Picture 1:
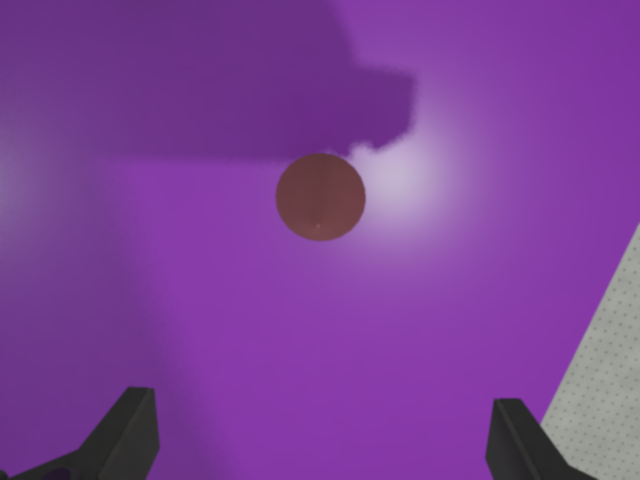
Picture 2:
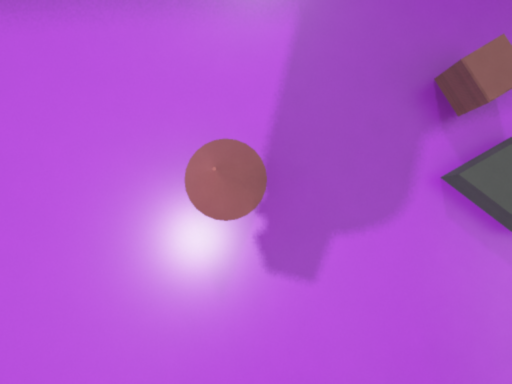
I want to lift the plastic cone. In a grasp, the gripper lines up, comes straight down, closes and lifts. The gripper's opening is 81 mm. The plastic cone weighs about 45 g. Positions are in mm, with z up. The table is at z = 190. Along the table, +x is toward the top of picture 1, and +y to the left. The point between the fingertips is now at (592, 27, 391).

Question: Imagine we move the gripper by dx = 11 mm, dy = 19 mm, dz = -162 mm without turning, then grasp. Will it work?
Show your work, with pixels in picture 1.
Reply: Open fingertips: (219, 207) and (367, 210)
Their height above the table: 39 mm
Way in: clear.
The fingers overlap it by 20 mm from their tips.
Width at the pads: 19 mm
Once gripped, the pads press on it about 25° from head-on.
Weight: about 45 g
Center of mass: (320, 204), 1 mm horizontally from the middle of where it's gripped
The pads can hold that.
Answer: Yes.

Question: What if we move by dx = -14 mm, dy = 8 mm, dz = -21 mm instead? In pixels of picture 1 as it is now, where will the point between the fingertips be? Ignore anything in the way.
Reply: (295, 413)

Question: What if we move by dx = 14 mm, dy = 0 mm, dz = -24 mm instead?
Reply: (324, 325)
